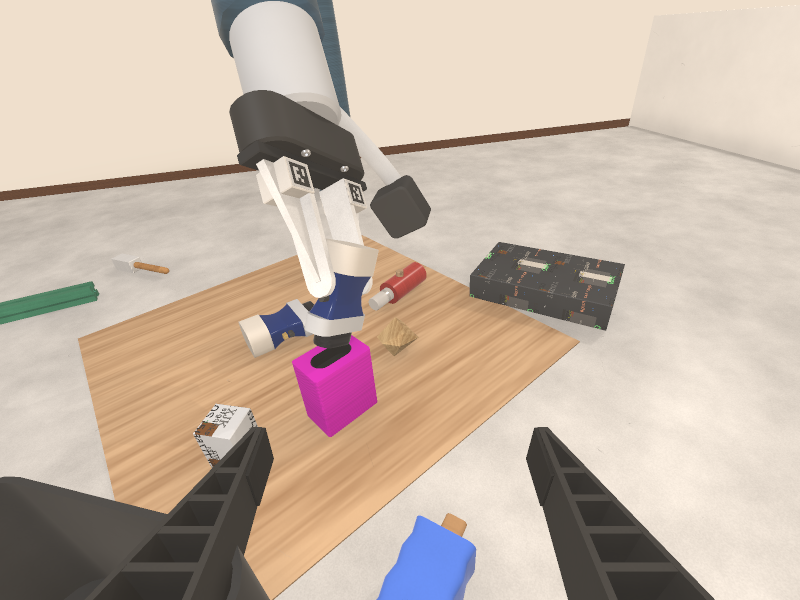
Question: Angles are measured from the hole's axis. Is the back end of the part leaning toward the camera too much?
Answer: No
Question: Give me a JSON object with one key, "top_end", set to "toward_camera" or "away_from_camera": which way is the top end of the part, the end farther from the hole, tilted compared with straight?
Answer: {"top_end": "away_from_camera"}
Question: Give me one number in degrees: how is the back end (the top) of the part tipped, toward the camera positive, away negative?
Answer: -18.8°
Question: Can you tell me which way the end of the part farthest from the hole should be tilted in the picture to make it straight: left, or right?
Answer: Left
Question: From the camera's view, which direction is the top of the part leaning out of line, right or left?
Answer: Right
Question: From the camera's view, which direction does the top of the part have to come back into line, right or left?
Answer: Left
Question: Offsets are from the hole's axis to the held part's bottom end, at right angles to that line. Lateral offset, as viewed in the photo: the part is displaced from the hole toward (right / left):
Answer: Right
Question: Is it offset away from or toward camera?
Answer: Away
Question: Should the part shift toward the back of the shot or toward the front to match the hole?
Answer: Toward the front
